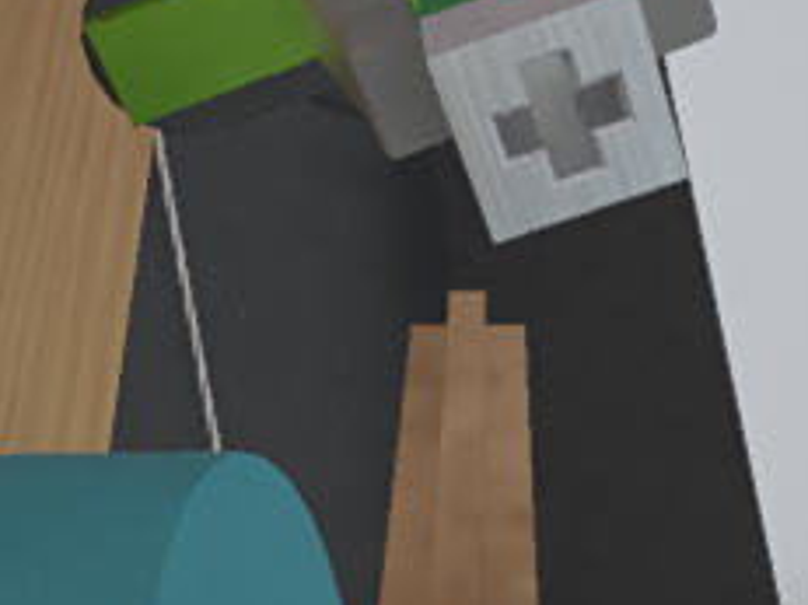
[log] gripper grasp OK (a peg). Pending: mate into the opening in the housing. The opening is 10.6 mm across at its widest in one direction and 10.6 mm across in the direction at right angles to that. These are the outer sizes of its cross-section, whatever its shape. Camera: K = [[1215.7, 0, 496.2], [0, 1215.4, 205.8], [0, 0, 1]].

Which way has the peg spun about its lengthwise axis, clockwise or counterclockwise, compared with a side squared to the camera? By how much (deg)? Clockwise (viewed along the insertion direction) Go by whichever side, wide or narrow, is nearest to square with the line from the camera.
counterclockwise, 3°
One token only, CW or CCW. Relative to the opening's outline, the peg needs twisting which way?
CCW
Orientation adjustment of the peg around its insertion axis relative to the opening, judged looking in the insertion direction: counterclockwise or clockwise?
counterclockwise
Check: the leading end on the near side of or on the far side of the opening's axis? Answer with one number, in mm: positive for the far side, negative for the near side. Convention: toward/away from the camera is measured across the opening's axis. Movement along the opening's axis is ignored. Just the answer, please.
14.8
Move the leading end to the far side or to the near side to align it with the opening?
near side
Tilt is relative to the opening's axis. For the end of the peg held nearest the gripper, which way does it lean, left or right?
left
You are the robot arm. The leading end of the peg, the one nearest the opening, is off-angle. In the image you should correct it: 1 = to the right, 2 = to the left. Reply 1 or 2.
2
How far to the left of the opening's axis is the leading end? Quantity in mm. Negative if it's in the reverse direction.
12.0
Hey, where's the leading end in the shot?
[468, 338]
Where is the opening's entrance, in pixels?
[561, 120]
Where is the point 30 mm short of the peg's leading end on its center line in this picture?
[459, 601]
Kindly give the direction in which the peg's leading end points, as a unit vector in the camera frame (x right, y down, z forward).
[0.00, -0.44, 0.90]
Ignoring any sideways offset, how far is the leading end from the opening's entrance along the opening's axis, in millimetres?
5.0 mm
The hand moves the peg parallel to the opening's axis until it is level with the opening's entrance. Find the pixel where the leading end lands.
[463, 309]
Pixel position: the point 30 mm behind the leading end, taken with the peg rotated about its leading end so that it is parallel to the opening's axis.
[507, 590]
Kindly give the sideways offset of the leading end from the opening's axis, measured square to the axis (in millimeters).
19.0 mm
